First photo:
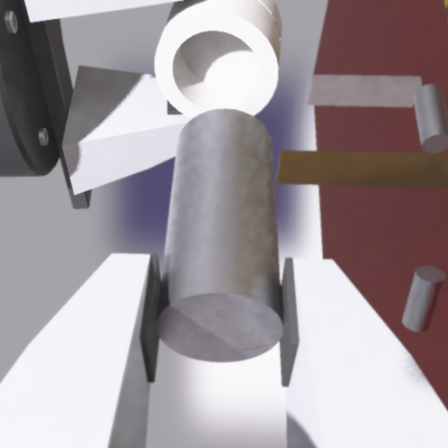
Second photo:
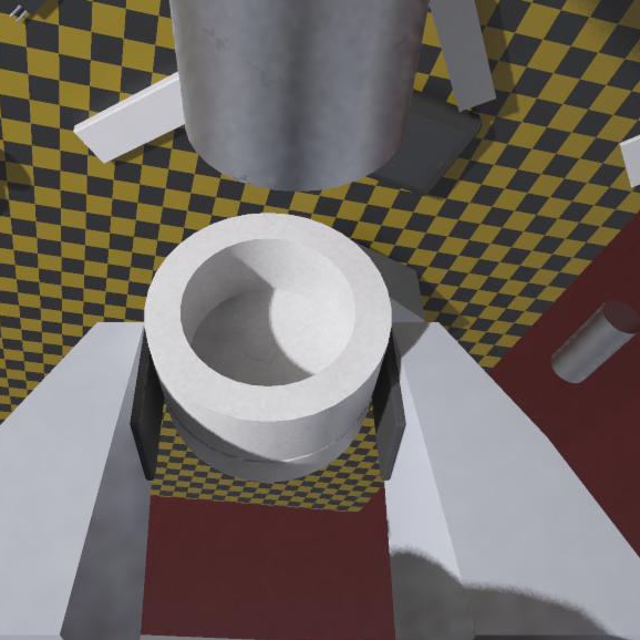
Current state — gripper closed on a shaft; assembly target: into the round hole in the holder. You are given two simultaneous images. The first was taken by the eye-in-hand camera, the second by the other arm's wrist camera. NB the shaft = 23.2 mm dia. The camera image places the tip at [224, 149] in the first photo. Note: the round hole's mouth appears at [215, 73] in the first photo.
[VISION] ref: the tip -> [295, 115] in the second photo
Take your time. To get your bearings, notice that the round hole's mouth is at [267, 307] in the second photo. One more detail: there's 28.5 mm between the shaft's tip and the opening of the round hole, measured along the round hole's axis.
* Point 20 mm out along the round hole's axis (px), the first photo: [206, 116]
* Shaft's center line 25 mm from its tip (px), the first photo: [222, 222]
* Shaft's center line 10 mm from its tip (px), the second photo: [297, 25]
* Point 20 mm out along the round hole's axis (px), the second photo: [267, 210]
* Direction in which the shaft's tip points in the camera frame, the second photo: [0.01, 0.59, 0.81]
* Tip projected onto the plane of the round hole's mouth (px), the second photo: [288, 274]
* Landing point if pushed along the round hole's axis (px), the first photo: [235, 83]
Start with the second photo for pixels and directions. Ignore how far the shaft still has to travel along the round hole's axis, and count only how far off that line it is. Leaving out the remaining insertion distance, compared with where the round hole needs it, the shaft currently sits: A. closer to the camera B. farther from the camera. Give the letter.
B
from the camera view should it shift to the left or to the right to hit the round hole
to the left
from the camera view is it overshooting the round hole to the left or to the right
to the right
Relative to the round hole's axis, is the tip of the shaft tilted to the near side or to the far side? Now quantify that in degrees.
Near side, 5°
